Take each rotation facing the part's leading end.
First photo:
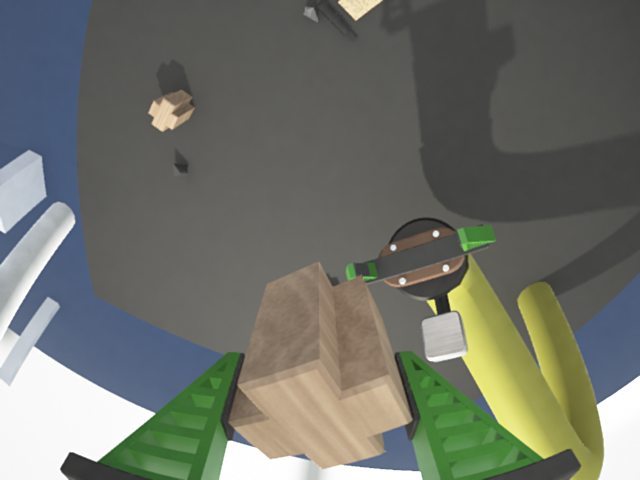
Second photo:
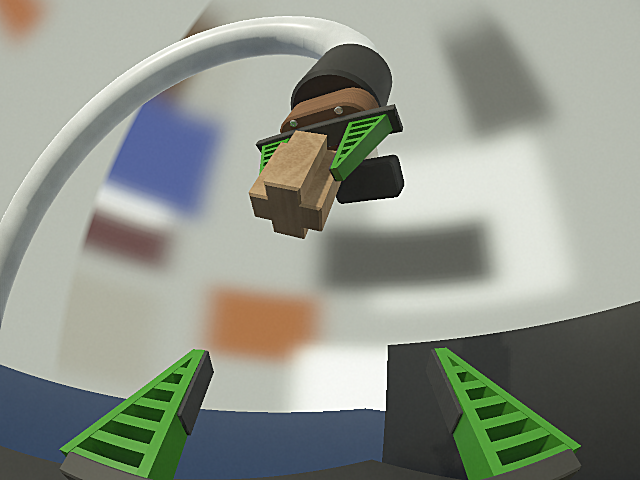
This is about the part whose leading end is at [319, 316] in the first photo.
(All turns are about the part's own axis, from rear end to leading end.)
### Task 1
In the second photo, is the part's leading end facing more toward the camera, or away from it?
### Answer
toward
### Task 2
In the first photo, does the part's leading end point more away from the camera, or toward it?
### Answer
away
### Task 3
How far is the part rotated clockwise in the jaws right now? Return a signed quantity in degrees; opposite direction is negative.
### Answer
26
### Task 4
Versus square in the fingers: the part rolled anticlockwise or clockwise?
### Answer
clockwise
